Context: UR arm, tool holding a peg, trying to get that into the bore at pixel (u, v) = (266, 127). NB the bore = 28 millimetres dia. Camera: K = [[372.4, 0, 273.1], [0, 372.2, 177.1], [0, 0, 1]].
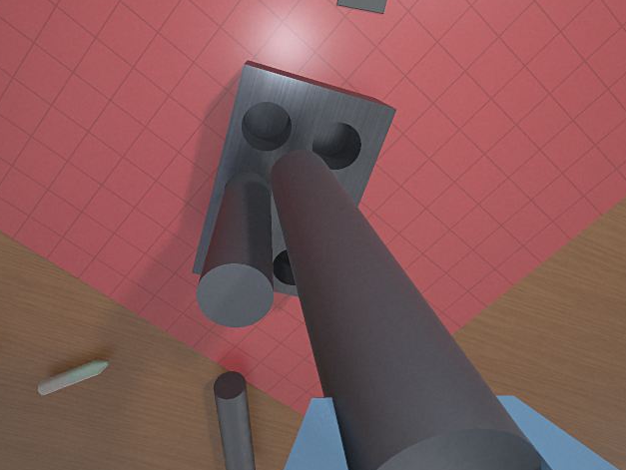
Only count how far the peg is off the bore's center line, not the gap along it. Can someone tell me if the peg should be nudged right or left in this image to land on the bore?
It should be nudged left.
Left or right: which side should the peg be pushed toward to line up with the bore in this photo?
left
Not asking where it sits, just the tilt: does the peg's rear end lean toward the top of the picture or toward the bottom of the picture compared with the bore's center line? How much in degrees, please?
down, 1°
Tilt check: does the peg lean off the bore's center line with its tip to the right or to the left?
left
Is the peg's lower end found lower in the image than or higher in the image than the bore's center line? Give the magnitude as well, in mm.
lower, 14 mm
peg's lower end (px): [299, 178]
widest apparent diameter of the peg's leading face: 60 px
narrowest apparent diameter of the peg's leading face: 55 px
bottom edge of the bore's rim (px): [266, 151]
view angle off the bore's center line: 12°
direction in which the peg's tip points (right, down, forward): [-0.10, -0.35, 0.93]
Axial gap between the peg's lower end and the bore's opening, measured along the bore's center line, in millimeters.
Unclear when looking along the axis: roughly 35 to 57 mm. A side view would settle it.
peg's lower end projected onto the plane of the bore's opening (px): [292, 151]
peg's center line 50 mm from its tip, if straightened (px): [312, 230]
